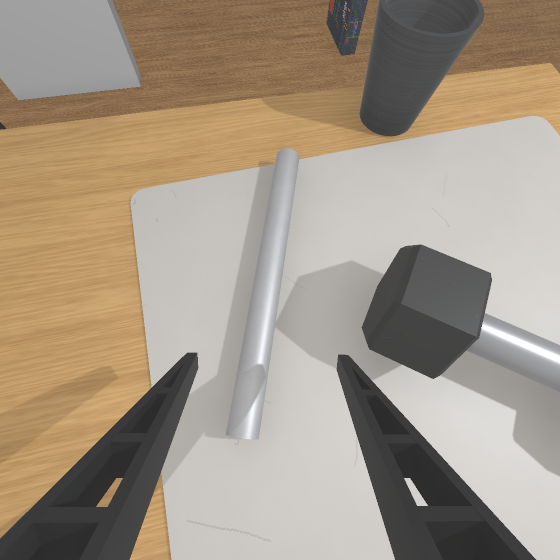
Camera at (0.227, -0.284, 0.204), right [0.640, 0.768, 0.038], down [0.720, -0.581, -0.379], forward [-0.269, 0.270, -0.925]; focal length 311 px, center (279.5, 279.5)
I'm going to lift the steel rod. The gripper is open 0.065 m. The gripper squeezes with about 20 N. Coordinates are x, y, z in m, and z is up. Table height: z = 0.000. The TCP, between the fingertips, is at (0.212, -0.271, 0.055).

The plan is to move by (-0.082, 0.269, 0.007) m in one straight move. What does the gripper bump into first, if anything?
The dumbbell

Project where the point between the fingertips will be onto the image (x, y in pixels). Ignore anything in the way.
(478, 40)

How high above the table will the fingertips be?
0.062 m

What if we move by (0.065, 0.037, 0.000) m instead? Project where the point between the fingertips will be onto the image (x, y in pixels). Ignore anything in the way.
(425, 423)

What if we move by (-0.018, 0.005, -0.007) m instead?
(253, 329)

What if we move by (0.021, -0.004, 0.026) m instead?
(296, 404)

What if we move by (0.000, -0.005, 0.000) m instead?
(260, 367)
